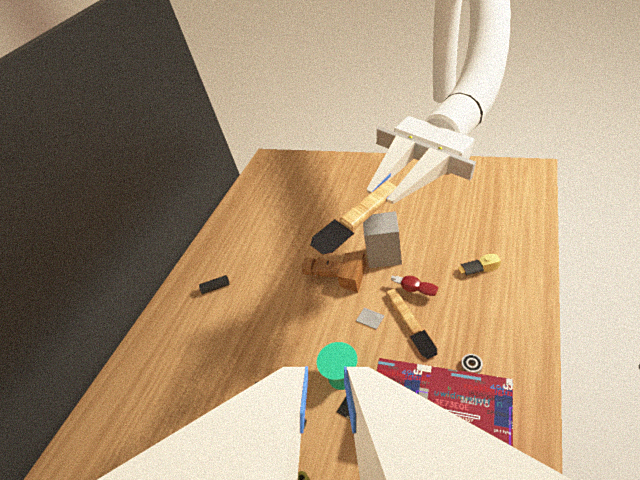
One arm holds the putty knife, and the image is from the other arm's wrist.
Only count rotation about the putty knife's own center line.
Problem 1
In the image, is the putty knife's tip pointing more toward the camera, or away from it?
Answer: Toward

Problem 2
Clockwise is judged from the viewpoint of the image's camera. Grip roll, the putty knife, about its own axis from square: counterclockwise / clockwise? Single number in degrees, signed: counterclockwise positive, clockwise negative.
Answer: -11
